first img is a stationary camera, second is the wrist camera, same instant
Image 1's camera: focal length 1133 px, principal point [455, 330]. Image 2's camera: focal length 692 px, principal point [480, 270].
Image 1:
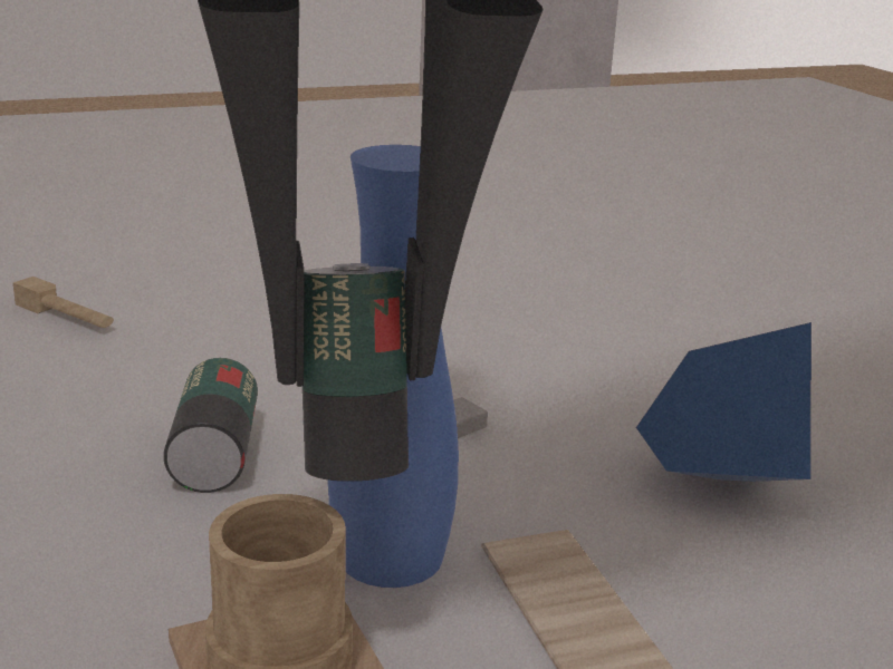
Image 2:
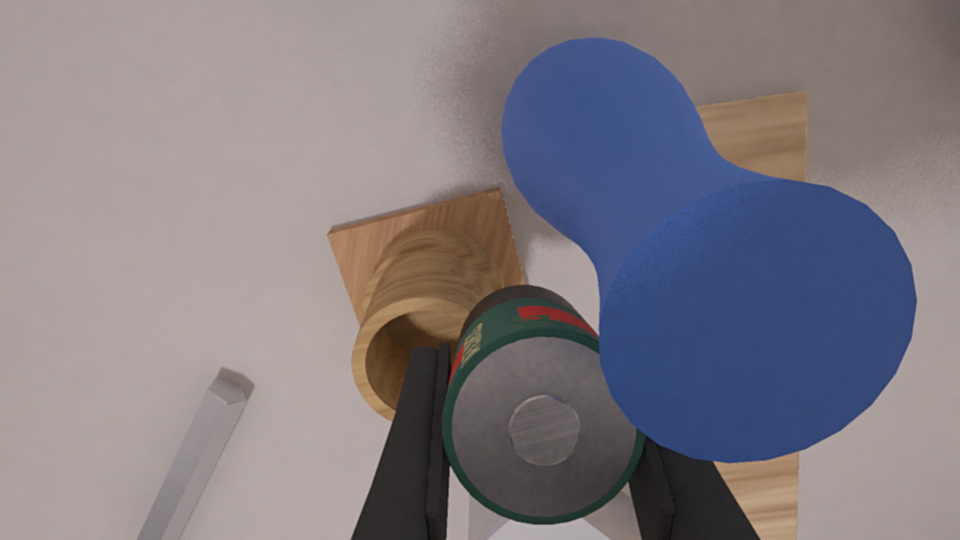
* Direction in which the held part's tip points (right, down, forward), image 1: [0.02, 0.99, 0.13]
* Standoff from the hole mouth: 10 mm
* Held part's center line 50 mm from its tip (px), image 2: [544, 428]
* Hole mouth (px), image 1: [277, 529]
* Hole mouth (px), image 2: [426, 366]
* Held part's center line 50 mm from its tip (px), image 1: [351, 269]
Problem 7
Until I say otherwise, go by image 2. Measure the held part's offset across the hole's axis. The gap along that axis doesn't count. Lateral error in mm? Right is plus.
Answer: 20 mm
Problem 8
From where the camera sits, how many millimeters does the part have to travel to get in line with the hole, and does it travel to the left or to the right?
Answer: 20 mm, to the left
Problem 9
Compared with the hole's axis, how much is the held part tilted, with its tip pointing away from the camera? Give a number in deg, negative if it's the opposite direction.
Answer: +16
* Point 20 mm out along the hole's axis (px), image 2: [418, 418]
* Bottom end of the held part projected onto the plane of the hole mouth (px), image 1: [356, 503]
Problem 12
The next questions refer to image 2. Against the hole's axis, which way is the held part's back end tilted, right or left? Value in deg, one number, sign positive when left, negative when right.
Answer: +1
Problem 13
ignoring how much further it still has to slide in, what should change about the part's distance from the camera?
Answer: make it farther
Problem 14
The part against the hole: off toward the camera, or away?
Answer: toward the camera
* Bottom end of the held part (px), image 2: [523, 349]
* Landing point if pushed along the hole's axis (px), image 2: [520, 326]
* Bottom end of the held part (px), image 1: [357, 468]
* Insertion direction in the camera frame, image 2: [0.00, -0.36, 0.93]
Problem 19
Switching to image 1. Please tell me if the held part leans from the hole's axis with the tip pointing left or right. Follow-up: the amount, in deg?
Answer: Right, 2 degrees
